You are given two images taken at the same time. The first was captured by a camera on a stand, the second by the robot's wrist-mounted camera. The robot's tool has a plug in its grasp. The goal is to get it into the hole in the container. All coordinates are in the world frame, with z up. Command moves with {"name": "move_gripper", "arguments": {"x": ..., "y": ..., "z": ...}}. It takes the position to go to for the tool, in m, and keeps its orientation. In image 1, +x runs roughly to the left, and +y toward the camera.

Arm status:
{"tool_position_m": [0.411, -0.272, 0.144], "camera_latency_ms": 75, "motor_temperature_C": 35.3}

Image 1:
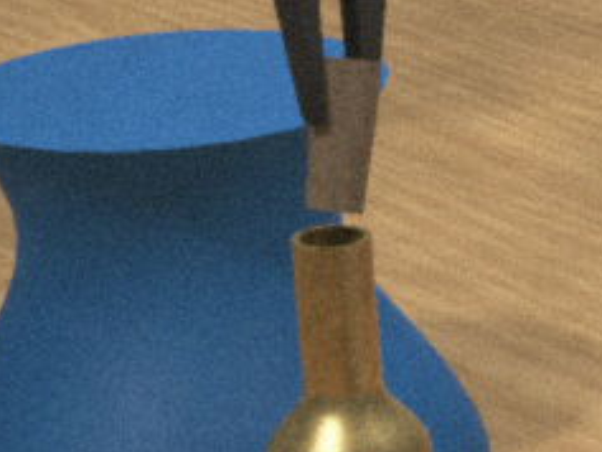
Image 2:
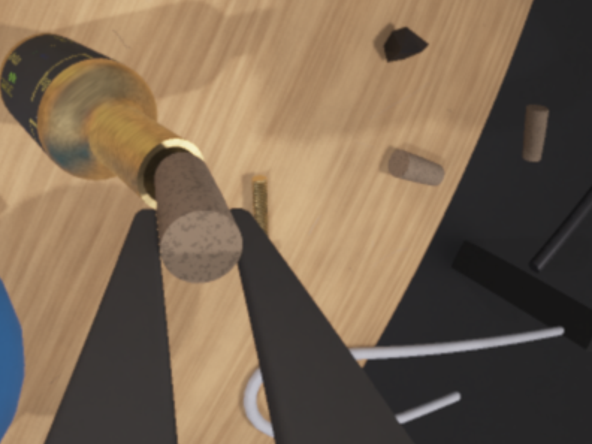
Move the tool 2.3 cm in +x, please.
{"name": "move_gripper", "arguments": {"x": 0.434, "y": -0.272, "z": 0.144}}
